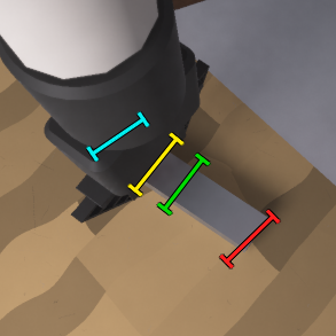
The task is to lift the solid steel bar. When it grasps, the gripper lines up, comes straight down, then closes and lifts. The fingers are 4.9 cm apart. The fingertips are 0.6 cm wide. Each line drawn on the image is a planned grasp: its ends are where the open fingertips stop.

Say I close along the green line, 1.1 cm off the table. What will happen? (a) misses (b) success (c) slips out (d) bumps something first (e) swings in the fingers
b
